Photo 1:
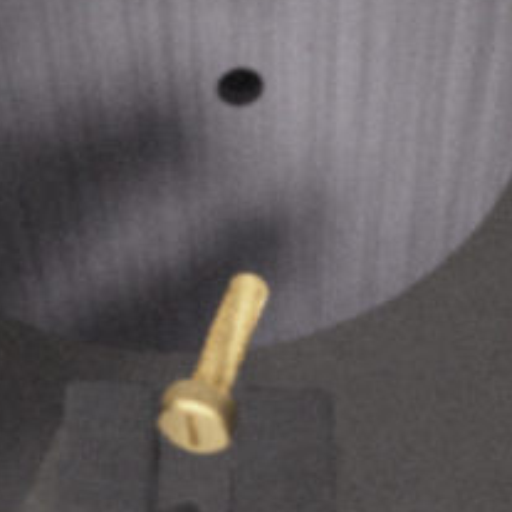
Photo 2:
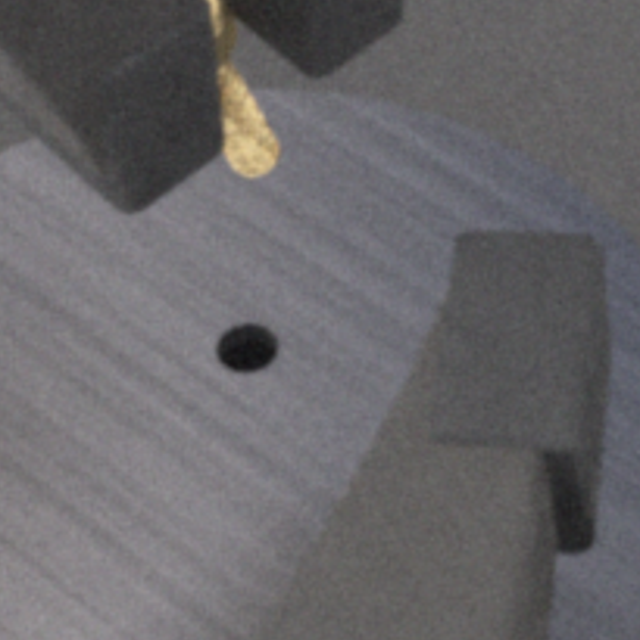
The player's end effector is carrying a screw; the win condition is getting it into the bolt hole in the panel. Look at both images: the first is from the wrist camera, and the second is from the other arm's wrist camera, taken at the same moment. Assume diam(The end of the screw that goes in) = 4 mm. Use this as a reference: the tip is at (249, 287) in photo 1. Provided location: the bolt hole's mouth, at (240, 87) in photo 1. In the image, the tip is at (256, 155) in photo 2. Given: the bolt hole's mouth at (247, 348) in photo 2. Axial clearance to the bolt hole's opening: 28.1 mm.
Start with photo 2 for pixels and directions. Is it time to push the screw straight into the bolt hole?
No. Tilt the screw's back end 13° right and 10° away from the camera, pivoting on its tip. Shift the screw 0.30 cm left and 0.27 cm away from the camera. Then push it straight in.
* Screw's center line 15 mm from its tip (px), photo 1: (207, 393)
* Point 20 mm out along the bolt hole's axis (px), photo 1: (242, 206)
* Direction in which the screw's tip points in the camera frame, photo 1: [0.36, -0.77, 0.52]
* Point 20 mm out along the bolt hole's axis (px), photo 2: (224, 202)
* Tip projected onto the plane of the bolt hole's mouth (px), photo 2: (285, 367)
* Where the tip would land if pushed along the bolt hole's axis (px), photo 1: (246, 114)
